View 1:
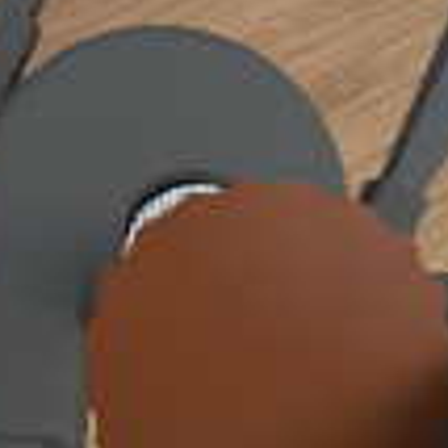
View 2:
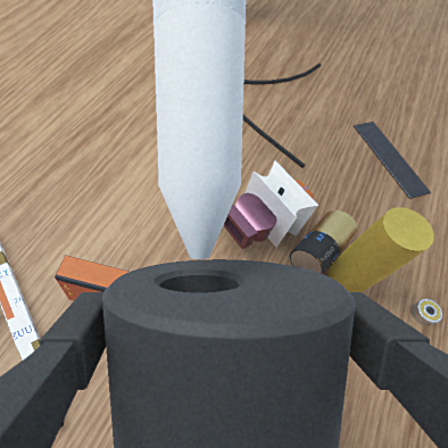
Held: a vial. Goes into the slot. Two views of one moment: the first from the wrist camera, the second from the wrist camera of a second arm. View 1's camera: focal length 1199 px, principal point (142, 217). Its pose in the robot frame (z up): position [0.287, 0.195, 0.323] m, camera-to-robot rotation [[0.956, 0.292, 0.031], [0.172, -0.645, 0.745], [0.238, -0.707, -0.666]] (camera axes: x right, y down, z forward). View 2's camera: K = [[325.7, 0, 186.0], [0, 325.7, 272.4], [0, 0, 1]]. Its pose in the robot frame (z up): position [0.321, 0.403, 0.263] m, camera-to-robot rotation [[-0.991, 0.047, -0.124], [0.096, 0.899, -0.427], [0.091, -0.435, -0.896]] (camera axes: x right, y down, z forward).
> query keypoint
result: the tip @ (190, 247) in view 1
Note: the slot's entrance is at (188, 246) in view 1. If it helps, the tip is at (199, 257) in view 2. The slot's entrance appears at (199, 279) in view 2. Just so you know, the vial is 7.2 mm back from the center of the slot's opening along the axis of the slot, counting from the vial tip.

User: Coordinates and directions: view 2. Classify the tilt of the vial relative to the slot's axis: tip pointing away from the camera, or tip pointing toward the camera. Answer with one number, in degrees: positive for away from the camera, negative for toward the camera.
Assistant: 0

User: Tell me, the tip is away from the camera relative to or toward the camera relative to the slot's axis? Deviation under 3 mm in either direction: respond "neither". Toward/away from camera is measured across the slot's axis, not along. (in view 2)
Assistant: neither

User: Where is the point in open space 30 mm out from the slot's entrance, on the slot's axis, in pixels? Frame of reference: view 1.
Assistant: (197, 260)

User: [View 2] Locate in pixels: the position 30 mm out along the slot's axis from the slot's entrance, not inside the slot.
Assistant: (198, 180)

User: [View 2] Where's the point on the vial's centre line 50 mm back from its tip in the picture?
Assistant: (199, 77)

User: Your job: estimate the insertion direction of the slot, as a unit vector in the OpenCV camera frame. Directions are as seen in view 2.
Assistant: [0.01, 0.97, 0.23]

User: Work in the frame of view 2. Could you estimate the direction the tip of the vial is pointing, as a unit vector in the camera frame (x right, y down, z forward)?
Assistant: [0.01, 0.97, 0.23]

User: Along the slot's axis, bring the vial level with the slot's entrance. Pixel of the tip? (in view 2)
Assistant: (199, 279)

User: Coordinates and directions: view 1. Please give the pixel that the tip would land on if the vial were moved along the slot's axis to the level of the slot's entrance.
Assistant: (188, 244)
